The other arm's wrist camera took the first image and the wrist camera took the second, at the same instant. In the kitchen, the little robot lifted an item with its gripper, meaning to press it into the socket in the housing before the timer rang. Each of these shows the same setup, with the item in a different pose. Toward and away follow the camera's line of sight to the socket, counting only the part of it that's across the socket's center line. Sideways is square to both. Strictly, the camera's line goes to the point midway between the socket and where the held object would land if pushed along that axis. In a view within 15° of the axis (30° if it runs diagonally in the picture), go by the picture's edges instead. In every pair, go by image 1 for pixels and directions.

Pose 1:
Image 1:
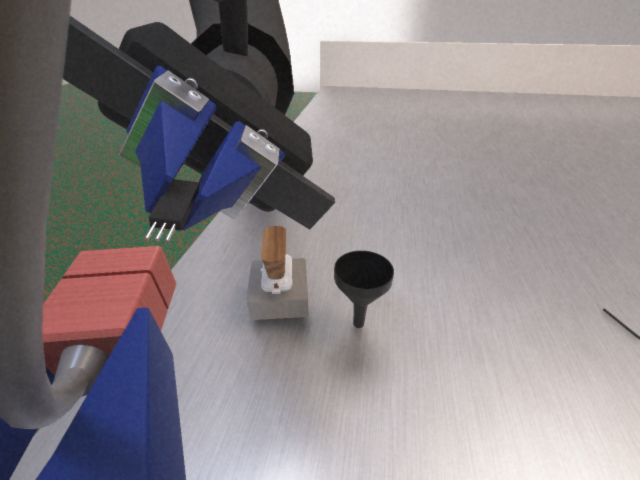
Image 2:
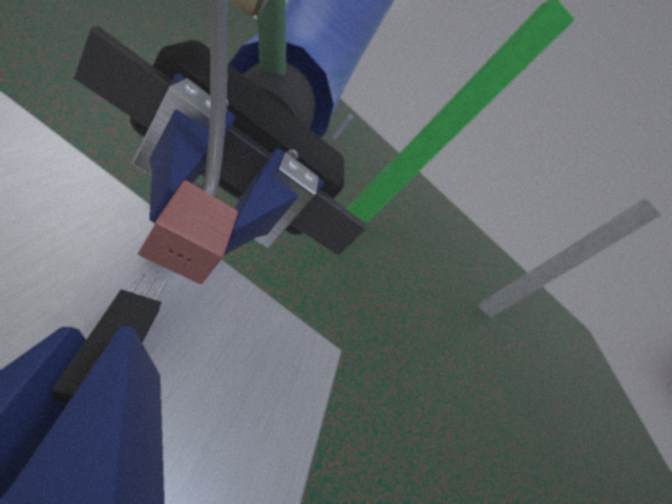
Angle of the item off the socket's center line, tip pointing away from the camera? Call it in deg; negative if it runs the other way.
-0.8
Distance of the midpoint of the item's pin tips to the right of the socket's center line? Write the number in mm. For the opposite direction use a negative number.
2.5
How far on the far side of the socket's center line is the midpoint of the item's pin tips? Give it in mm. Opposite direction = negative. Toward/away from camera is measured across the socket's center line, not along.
-1.8
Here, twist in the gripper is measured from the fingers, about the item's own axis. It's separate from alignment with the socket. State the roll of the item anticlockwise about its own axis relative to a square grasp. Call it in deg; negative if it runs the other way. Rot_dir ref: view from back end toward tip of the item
-28.2
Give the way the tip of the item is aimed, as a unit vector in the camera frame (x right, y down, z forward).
[0.06, 0.60, -0.79]

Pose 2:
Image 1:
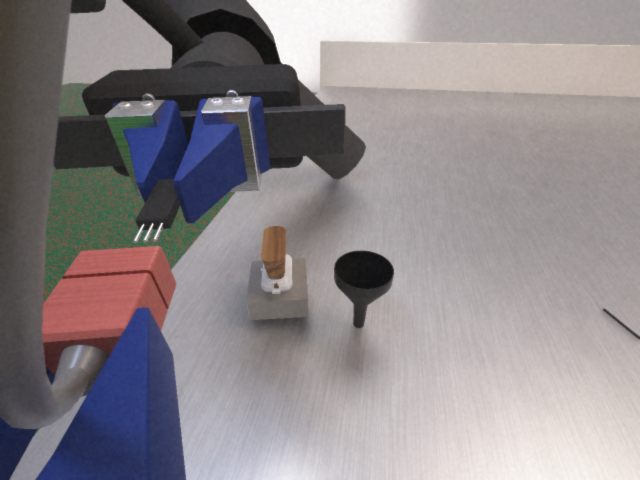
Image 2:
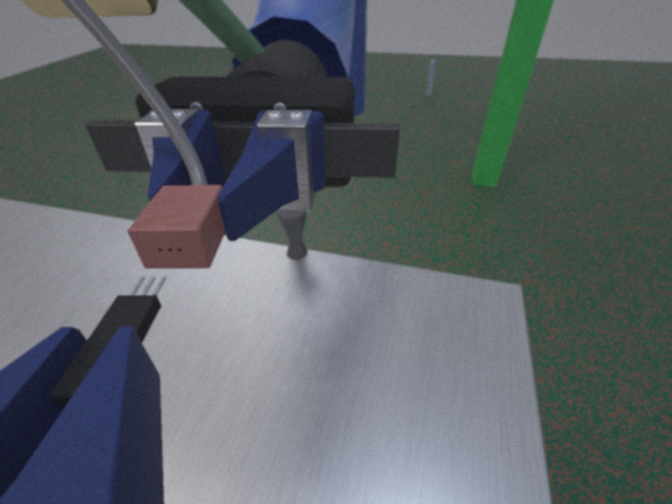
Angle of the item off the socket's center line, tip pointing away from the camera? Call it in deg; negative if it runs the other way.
0.0
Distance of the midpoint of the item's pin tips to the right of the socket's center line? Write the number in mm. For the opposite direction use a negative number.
0.0
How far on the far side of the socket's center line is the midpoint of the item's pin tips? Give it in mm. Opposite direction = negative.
0.0
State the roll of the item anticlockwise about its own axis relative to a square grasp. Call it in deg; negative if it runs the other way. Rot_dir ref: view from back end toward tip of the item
0.0
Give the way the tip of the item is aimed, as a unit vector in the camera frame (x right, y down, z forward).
[0.09, 0.63, -0.77]
